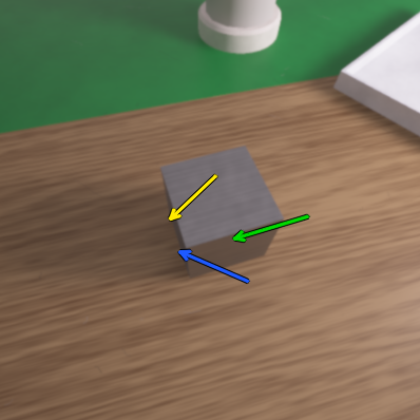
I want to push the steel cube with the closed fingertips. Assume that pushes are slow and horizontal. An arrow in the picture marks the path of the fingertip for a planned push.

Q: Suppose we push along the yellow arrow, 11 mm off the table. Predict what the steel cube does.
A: It slides, and turns counterclockwise by about 20° (seen from above).
